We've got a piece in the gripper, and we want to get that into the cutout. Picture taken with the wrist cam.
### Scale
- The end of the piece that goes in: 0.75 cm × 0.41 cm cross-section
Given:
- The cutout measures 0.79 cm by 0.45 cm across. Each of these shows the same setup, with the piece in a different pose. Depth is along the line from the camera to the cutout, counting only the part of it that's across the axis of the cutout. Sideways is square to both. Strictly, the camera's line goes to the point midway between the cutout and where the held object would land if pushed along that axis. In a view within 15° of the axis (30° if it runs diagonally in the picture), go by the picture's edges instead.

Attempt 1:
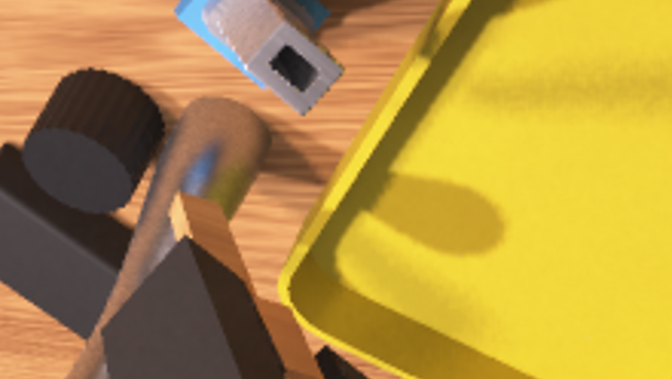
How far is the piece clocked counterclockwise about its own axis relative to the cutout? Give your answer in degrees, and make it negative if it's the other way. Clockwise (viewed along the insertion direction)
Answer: 21
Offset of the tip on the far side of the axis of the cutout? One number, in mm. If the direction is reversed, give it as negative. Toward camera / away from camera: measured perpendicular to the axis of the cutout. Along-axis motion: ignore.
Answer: 12
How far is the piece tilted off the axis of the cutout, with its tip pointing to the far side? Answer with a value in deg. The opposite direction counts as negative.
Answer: 3
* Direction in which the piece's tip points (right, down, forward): [0.04, -0.35, 0.94]

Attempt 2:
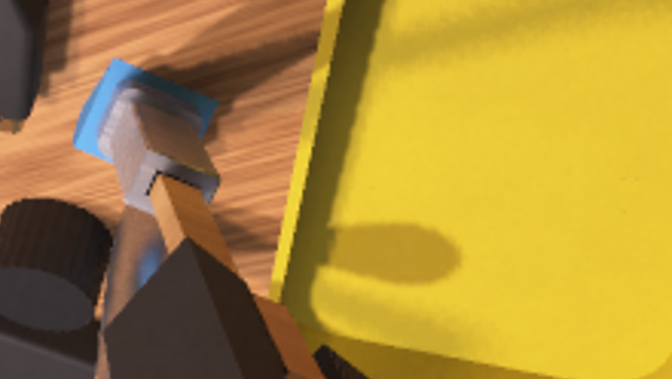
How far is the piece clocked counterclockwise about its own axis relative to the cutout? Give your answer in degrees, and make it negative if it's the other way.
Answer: 0
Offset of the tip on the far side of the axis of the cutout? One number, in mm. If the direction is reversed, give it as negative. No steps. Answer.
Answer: 0
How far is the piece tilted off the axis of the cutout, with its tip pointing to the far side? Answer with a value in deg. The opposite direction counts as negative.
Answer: 0
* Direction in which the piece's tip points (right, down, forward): [0.00, -0.38, 0.92]

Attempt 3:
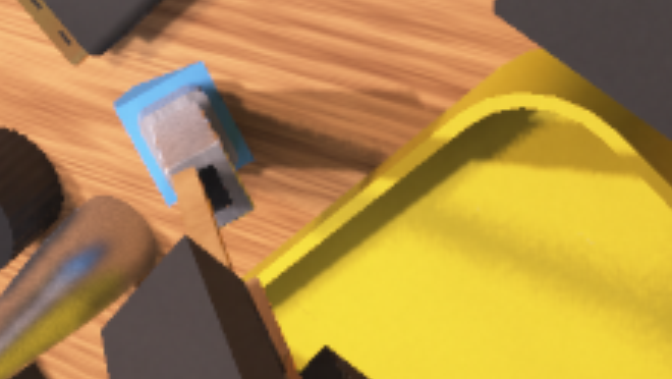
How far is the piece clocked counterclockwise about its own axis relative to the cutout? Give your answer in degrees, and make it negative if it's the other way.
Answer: -5
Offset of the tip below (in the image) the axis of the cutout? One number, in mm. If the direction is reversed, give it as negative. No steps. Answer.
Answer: 0
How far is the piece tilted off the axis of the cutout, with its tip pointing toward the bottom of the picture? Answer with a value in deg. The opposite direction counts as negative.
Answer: -3
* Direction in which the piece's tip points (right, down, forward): [0.03, -0.39, 0.92]

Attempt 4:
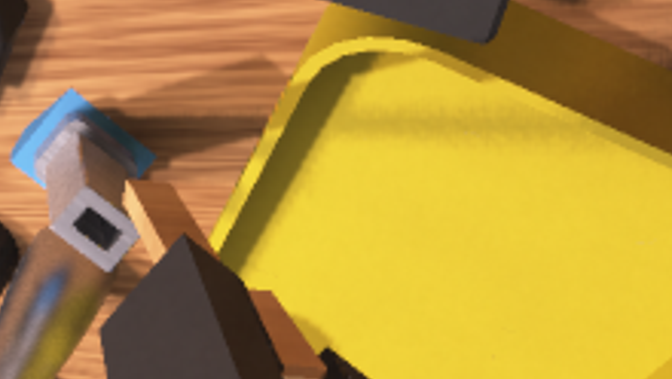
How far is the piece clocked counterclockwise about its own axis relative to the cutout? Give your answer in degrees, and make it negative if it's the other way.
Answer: 31
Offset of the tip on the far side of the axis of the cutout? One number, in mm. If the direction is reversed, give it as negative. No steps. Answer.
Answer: -6
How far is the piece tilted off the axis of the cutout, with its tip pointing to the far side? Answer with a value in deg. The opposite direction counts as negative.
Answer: -1
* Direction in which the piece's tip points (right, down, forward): [-0.07, -0.38, 0.92]

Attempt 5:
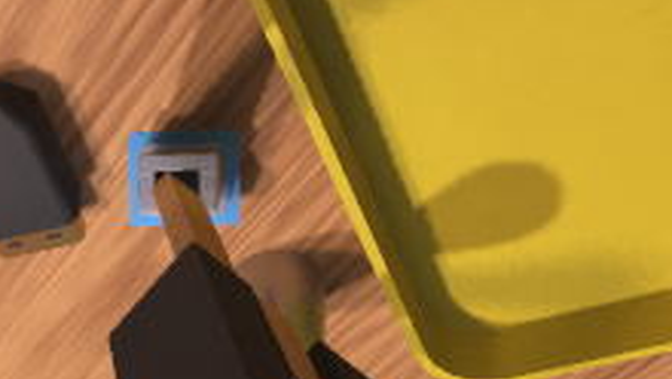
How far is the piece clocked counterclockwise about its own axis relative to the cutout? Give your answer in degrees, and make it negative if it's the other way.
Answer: -41
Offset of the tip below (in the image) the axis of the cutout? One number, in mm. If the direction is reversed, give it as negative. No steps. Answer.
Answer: 2
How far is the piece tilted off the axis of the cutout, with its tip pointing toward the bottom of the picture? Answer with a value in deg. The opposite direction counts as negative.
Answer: -15
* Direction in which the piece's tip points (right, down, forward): [0.00, -0.38, 0.93]

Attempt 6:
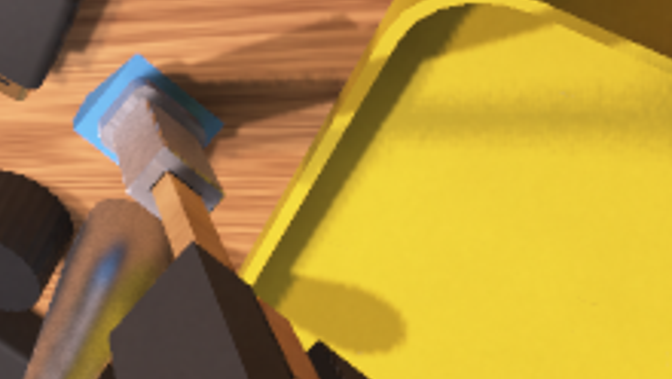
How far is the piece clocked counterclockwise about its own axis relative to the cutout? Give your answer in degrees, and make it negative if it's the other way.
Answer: 0
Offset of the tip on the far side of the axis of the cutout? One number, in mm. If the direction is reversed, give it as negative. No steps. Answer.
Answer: 0
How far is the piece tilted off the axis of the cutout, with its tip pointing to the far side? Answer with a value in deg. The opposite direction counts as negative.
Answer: 0
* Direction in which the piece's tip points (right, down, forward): [0.00, -0.38, 0.93]

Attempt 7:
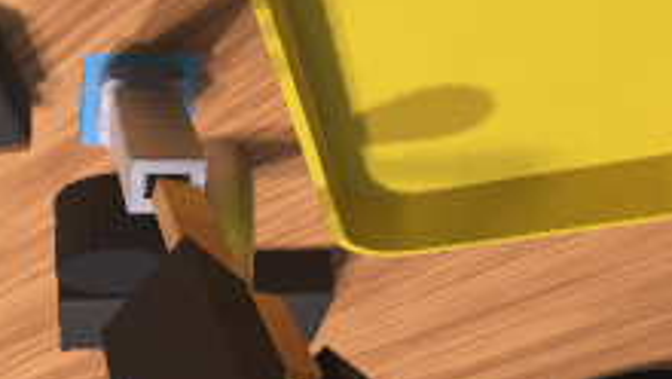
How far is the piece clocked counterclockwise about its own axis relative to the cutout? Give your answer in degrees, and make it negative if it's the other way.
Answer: -12
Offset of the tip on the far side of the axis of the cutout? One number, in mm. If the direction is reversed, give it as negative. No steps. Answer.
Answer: -2
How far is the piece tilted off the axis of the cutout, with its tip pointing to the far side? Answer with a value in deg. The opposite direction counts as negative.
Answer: 6
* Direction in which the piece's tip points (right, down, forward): [0.00, -0.38, 0.93]

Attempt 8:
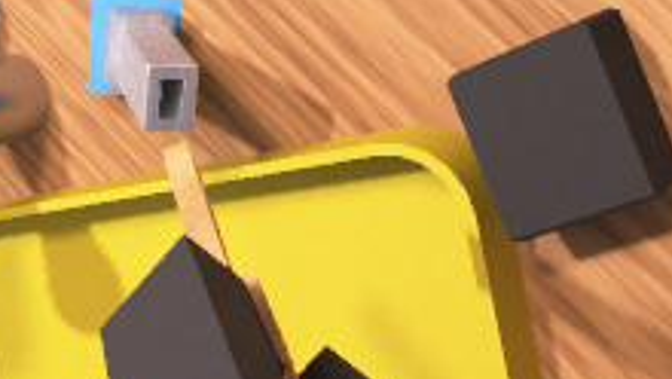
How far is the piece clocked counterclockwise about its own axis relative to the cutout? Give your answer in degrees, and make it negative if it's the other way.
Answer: 27
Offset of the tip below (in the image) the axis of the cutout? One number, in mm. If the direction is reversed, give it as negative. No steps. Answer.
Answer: -1
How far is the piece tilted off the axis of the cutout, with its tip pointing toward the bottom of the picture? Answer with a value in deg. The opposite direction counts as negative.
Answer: -2
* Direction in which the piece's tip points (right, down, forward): [0.01, -0.44, 0.90]
